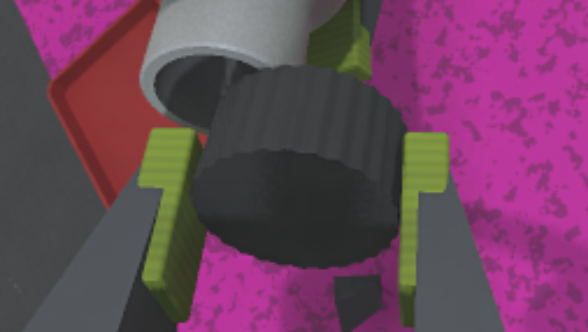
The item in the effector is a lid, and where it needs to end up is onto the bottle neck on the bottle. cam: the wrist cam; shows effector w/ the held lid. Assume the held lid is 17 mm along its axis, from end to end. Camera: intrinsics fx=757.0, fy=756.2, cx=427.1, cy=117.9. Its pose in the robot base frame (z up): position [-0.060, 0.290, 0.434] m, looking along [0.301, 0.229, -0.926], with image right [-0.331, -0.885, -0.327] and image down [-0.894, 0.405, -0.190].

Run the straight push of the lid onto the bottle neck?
Not yet. Swing the lid's back end 4.0 degrees right and 4.8 degrees farther from the camera, pivoting on its leading end. Move the lid 15.9 mm left and 3.4 mm closer to the camera. Then guide it straight on.
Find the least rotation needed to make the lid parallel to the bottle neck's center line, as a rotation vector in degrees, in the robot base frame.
[-1, -6, 0]
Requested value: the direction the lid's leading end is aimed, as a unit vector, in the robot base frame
[0.85, -0.20, -0.49]
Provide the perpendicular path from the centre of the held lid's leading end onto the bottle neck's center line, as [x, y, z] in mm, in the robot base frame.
[7.1, 9.6, 11.1]
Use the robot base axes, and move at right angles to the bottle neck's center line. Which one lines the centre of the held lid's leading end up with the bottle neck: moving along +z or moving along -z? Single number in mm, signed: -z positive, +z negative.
-11.1
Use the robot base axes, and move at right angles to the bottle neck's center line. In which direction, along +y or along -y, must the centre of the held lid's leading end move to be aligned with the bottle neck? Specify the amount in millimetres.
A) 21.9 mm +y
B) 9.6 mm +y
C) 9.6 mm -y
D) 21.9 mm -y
B
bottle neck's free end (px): (220, 96)
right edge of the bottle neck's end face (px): (295, 108)
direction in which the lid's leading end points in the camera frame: [0.06, -0.75, 0.66]
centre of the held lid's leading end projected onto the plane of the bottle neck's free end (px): (314, 123)
